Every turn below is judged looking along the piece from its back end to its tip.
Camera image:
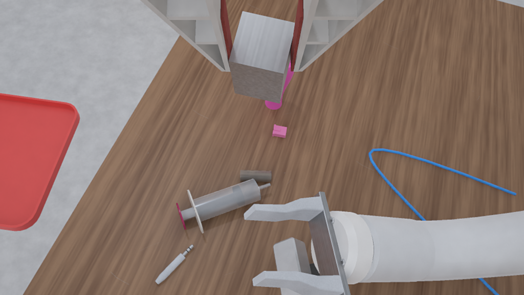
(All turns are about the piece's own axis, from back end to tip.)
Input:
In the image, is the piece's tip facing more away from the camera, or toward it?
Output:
away

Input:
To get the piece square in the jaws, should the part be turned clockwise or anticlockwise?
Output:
anticlockwise
